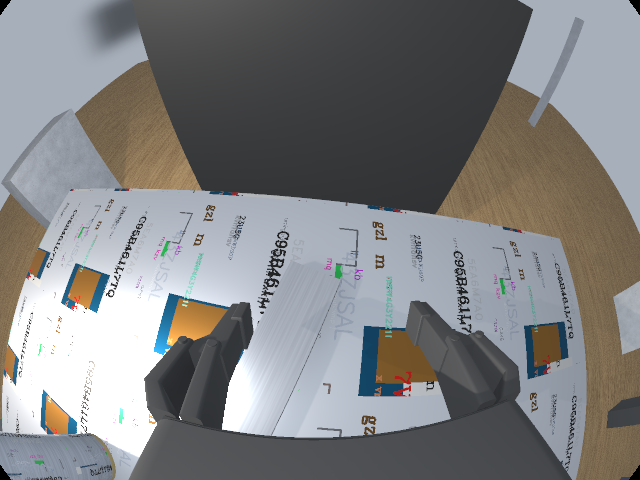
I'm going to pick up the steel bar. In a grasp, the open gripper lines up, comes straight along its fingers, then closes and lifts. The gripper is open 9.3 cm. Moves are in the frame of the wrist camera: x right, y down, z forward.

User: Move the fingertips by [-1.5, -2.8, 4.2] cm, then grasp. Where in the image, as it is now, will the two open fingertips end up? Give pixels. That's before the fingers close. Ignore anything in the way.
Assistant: [246, 264] and [370, 264]

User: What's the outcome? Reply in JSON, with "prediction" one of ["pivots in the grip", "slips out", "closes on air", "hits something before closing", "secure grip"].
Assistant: {"prediction": "closes on air"}
